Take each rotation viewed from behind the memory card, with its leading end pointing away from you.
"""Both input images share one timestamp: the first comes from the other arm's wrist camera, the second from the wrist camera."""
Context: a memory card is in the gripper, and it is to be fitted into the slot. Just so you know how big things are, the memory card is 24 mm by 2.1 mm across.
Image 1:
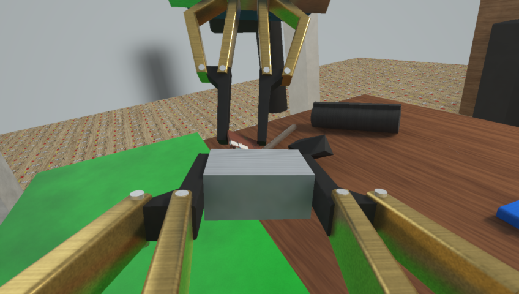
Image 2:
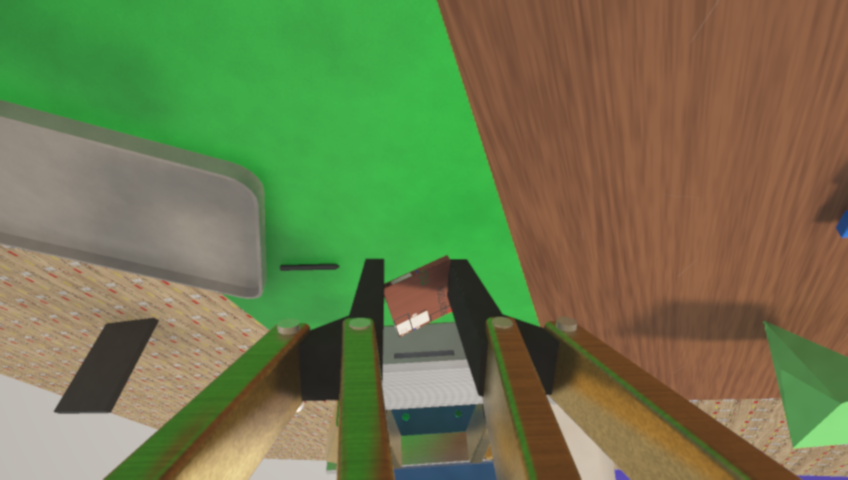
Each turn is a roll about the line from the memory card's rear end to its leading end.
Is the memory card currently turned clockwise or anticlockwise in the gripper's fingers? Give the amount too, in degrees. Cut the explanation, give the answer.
anticlockwise, 23°
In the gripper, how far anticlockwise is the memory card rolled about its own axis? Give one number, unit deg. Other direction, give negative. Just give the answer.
23
